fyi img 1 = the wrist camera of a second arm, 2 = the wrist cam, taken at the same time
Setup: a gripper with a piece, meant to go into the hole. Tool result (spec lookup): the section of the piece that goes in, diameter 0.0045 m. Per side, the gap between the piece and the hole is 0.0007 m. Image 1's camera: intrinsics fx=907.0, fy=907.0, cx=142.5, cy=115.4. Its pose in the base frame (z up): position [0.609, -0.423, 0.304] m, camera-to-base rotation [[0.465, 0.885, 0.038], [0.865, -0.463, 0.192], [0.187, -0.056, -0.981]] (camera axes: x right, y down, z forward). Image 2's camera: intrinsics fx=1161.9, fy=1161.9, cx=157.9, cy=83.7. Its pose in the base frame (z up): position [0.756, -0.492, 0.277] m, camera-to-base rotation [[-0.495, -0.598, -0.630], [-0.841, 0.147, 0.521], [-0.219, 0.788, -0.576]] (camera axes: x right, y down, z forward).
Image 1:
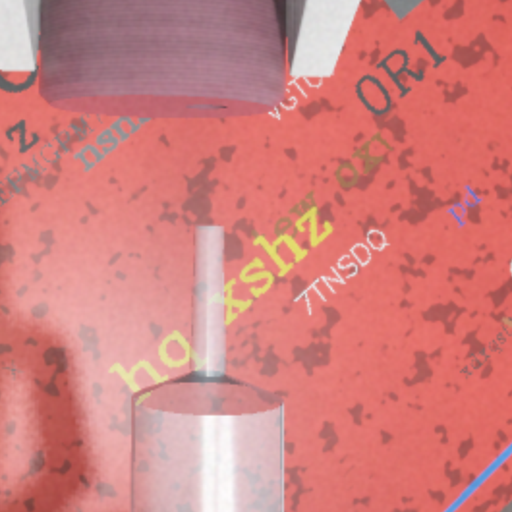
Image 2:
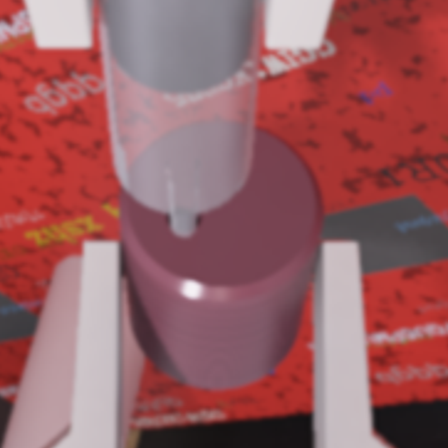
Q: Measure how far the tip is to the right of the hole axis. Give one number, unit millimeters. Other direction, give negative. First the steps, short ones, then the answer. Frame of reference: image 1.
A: Tip at (208, 225), hole at (206, 106)
Gap along the axis ≈ 16.3 mm
Pushed straight in, it lands at (210, 98)
Its miss has a component of 4.3 px to the right
Scale that way ≈ 7.42 px/mm
Offset = 4.3 / 7.42 = 0.6 mm
=> 0.6
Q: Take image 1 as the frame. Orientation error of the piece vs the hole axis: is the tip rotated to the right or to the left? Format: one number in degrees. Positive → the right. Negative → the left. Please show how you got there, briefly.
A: Tip at (208, 225)
30 mm back along its center line: (207, 467)
If it were straight, that would be at (204, 467)
The difference has a component of 2.2 px to the right
At about 8.04 px/mm, that's 2.2 / 8.04 = 0.3 mm
Its tail end leans asin(0.3 / 30) = 1° that way, so its tip points to the left
=> -1
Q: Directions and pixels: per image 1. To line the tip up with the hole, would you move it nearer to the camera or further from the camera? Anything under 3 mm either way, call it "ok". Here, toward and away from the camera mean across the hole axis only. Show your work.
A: Image 1: tip at (208, 225), hole at (206, 106)
Image 2: tip at (183, 226), hole at (184, 216)
Let g be the gap along the axis, d the offset away from image 1's camera, and s the offset to the right in image 1
s ≈ 0.6 mm
In image 1 it looks 15.2 mm out along the axis: 0.99 g + 0.1 d = 15.2
In image 2 it looks -1.5 mm out along the axis: 0.47 g + 0.88 d - 0.05 s = -1.5
Solving: g = 16.4 mm, d = -10.4 mm
=> further
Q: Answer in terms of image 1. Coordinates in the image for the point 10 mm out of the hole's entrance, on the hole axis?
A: (205, 177)
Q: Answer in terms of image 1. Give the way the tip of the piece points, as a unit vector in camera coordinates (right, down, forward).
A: [0.01, -1.00, 0.09]
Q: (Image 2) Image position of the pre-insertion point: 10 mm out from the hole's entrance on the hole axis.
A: (184, 187)
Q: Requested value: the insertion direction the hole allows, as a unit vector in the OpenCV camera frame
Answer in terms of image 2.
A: [0.02, 0.57, 0.82]
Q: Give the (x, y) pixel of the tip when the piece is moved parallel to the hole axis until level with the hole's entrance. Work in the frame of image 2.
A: (183, 272)
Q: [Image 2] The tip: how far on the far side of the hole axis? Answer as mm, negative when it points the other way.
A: -10.4
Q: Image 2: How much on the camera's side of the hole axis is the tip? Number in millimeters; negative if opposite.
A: 10.4
